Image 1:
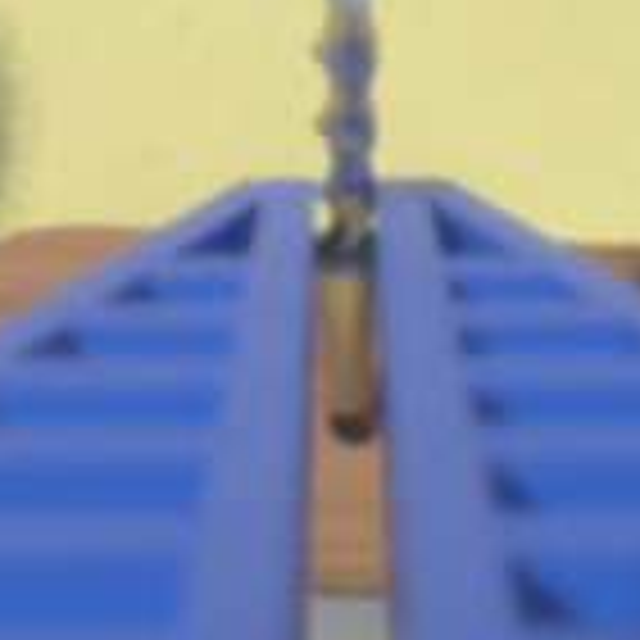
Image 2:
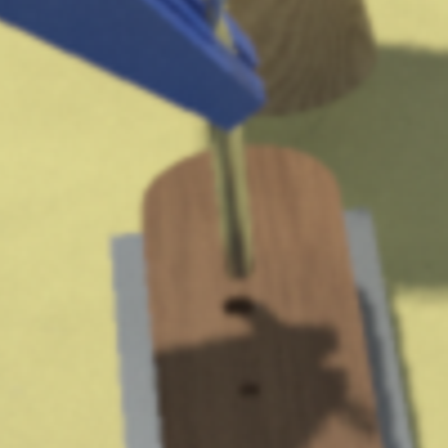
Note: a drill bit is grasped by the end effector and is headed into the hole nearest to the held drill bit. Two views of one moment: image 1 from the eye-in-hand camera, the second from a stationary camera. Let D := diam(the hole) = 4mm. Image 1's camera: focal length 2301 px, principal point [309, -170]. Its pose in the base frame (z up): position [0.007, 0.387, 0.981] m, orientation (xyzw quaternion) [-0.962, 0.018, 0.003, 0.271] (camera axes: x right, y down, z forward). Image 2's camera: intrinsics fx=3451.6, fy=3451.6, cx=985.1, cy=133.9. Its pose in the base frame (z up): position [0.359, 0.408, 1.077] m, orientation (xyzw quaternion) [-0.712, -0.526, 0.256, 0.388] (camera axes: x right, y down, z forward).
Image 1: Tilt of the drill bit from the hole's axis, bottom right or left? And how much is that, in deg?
0.0°

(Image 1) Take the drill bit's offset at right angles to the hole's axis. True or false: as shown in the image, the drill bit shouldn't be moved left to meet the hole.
True

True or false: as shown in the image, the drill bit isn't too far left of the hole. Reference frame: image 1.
False

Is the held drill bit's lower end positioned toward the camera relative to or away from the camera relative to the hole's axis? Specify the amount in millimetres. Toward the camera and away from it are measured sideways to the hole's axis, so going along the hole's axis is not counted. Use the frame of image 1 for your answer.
1 mm away
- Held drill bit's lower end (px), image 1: [346, 391]
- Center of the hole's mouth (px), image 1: [355, 417]
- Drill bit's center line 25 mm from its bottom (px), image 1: [345, 268]
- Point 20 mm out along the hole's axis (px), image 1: [356, 326]
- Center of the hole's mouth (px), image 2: [239, 305]
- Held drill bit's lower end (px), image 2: [240, 272]
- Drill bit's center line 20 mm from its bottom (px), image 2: [226, 140]
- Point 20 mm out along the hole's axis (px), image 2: [226, 174]
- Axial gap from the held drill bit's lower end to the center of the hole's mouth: 4 mm
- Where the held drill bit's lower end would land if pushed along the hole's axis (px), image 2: [242, 301]
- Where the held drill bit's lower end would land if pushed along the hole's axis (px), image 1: [346, 410]
